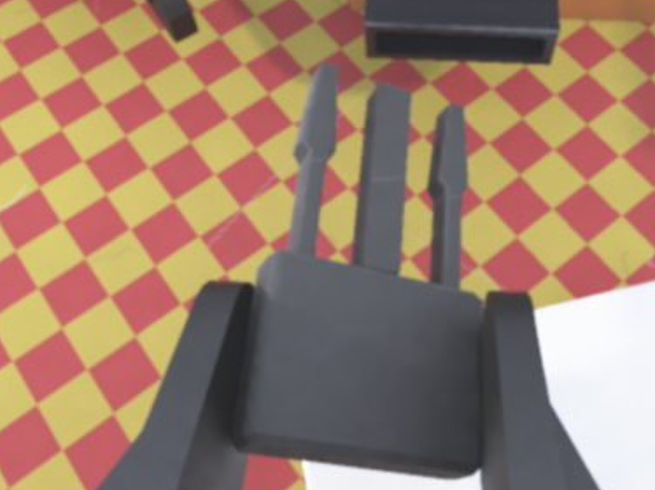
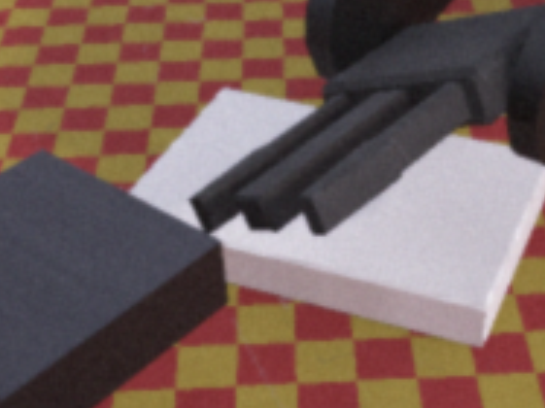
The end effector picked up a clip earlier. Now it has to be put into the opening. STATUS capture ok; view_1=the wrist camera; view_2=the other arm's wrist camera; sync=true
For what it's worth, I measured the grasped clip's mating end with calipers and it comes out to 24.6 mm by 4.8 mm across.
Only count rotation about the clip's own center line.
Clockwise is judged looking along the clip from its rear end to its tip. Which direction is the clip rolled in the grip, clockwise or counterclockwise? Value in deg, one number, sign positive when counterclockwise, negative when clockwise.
-25

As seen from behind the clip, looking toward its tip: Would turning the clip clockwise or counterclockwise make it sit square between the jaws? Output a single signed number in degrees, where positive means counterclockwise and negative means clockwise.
+25

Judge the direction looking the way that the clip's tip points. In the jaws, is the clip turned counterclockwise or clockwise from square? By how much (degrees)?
Clockwise, 25 degrees

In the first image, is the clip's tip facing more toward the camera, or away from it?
Away
